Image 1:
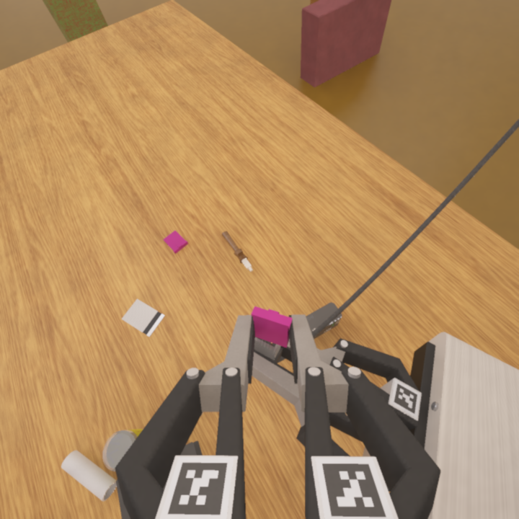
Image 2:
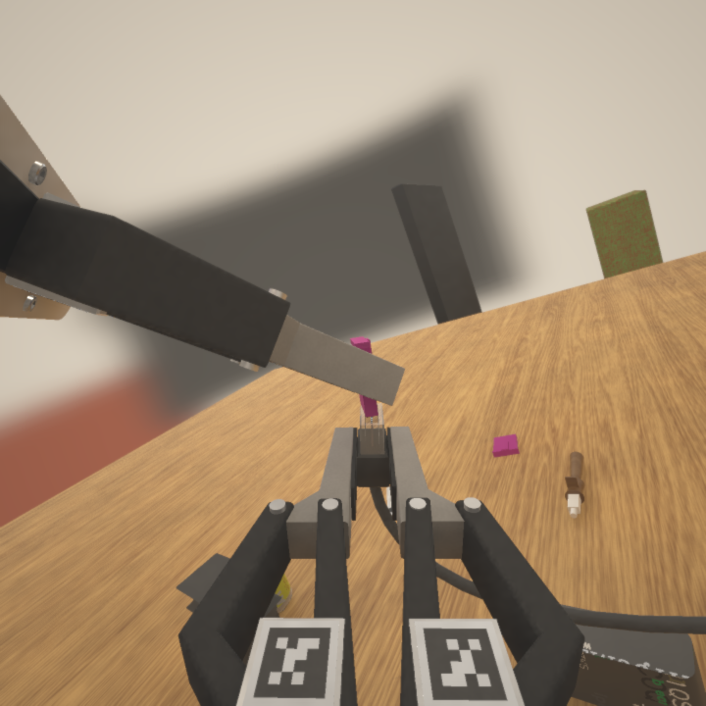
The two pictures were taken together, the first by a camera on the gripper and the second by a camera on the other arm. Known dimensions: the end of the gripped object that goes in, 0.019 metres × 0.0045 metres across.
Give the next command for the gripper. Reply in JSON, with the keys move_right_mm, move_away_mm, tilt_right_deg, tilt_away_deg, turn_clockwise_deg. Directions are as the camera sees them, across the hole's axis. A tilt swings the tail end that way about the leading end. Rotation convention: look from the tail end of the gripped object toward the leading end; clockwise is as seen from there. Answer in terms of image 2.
{"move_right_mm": 0.9, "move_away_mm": 6.9, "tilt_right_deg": 7, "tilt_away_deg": -4, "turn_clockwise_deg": 7}
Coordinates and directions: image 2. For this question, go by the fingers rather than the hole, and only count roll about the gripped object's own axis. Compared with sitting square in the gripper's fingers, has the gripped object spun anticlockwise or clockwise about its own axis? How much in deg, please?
Clockwise, 20.9°
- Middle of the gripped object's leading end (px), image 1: (272, 338)
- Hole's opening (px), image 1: (261, 335)
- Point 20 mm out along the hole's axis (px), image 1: (264, 316)
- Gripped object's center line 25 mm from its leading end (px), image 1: (271, 317)
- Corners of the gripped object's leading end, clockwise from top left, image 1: (258, 330), (289, 340), (286, 347), (255, 337)
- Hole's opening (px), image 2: (371, 413)
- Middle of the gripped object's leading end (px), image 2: (369, 409)
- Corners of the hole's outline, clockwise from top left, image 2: (365, 404), (377, 404), (379, 422), (364, 423)
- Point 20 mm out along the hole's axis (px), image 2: (370, 363)
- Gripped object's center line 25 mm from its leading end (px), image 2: (359, 342)
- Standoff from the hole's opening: 0.41 cm
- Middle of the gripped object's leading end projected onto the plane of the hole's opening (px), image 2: (369, 420)
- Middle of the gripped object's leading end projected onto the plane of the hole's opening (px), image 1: (271, 342)
